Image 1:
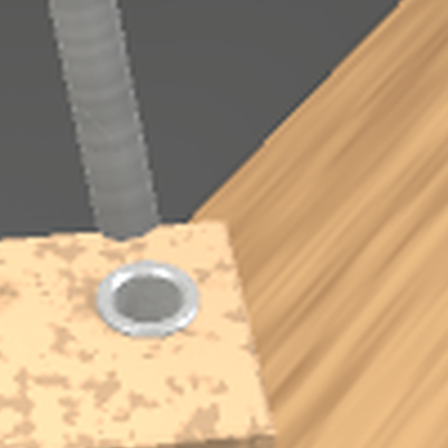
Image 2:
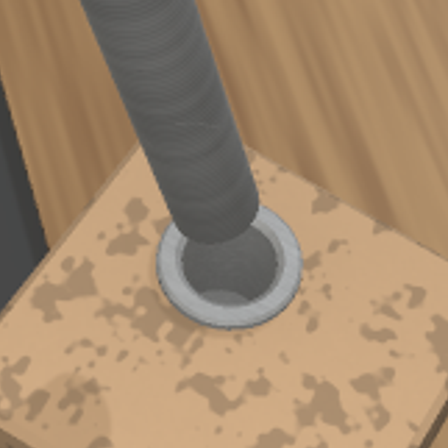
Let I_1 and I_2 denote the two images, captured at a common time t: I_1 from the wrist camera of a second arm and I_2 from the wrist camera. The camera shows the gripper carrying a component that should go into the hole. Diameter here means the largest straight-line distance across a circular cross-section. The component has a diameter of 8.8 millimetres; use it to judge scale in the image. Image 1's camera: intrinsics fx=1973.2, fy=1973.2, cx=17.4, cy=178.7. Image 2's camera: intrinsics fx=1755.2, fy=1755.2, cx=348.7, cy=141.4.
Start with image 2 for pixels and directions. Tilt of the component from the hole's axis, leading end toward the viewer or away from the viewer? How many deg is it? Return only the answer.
Away, 2 degrees
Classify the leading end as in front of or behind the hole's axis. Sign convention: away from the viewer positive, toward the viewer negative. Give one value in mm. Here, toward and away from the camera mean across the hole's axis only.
-2
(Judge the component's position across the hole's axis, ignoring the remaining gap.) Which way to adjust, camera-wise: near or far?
Far.
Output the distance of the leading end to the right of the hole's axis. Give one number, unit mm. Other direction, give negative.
-2
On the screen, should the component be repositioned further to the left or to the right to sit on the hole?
It should be repositioned further to the right.
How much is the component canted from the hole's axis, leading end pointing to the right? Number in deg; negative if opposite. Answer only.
+14
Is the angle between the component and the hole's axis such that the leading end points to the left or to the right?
Right
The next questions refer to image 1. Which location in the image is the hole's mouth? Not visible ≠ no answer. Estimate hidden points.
(147, 295)
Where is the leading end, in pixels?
(128, 224)
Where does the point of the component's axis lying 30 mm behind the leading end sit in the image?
(90, 39)
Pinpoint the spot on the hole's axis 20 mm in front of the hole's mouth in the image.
(147, 194)
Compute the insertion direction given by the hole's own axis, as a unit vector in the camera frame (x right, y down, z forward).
[0.05, 0.74, 0.67]
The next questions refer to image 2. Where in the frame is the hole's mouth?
(230, 258)
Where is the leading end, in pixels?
(215, 204)
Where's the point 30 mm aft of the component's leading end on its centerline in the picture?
(147, 25)
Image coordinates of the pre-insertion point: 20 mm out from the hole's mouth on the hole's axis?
(245, 156)
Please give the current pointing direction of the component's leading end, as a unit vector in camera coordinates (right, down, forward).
[0.12, 0.53, 0.84]
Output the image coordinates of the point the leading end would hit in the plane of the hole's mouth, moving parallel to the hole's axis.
(206, 270)
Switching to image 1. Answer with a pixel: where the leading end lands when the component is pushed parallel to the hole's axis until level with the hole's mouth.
(129, 290)
